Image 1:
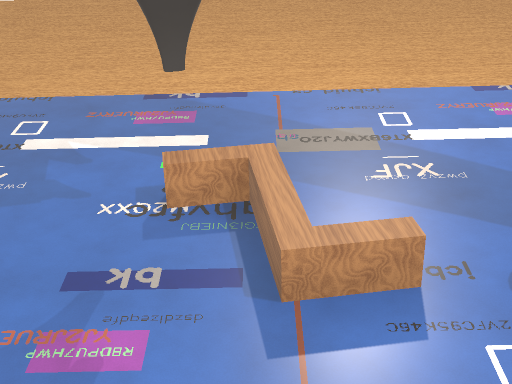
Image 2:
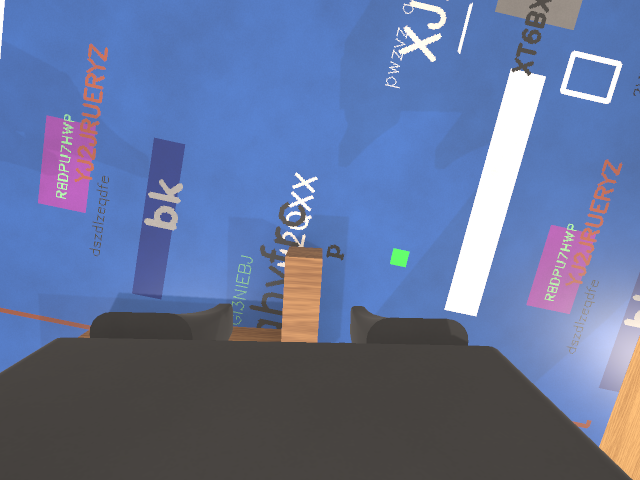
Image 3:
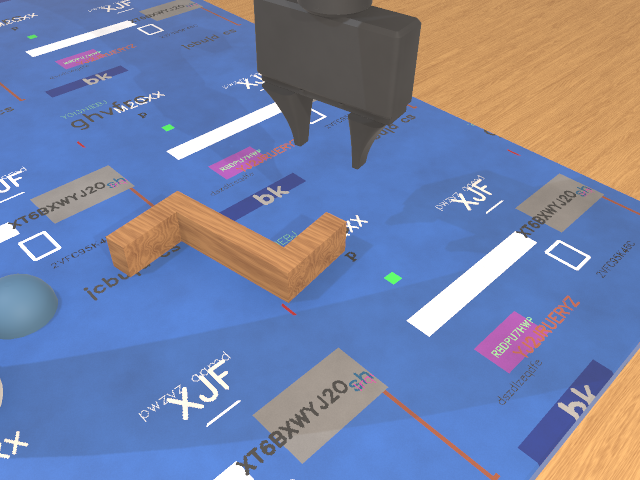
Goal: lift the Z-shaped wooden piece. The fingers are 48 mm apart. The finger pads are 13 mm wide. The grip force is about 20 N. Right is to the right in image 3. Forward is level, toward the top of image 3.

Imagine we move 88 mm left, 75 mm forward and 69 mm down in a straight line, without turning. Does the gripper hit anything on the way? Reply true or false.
false
